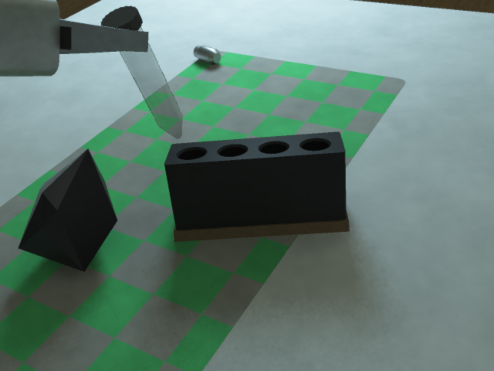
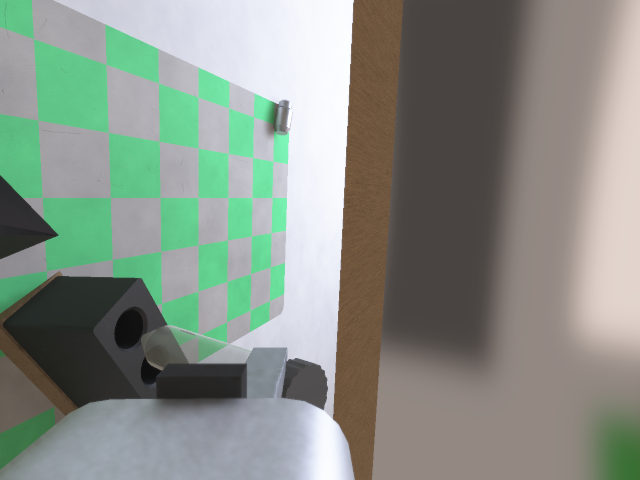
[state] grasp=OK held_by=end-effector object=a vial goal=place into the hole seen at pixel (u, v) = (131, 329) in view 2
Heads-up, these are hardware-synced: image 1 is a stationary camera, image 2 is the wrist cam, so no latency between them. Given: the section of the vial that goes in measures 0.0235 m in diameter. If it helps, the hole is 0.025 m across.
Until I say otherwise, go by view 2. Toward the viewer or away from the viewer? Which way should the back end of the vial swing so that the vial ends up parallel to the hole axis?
away
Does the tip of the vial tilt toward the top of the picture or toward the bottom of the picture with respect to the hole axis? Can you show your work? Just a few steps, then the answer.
Tip at (145, 338)
50 mm back along its center line: (196, 358)
If it were straight, that would be at (220, 344)
The difference has a component of 14.9 px toward the bottom of the picture
At about 1.95 px/mm, that's 14.9 / 1.95 = 7.6 mm
Its back end leans asin(7.6 / 50) = 9° that way, so its tip points toward the top of the picture
Answer: up
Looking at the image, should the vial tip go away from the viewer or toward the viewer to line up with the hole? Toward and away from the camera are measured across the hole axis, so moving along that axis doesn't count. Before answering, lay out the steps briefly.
View 2: tip at (145, 338), hole at (131, 329)
View 1: tip at (178, 136), hole at (191, 153)
Let g be the gap along the axis, d the offset away from view 2's camera, and s the offset downward in view 2
s ≈ 5.0 mm
In view 2 it looks 8.3 mm out along the axis: 0.76 g + 0.65 d - 0.01 s = 8.3
In view 1 it looks -9.3 mm across the axis (right is positive): 0.89 d + 0.46 s = -9.3
Solving: g = 22.1 mm, d = -13.0 mm
Answer: away
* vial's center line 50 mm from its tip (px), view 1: (157, 93)
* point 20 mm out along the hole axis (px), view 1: (188, 133)
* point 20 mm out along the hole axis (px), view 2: (158, 331)
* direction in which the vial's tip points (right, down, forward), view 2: [-0.80, -0.04, 0.60]
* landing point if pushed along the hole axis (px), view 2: (114, 336)
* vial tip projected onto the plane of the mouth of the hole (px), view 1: (182, 159)
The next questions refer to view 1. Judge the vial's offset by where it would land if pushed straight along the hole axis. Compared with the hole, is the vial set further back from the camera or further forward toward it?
Further forward
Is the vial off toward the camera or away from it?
toward
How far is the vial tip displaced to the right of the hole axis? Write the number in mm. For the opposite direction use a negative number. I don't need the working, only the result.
-9.4
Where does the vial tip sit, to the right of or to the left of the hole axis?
left
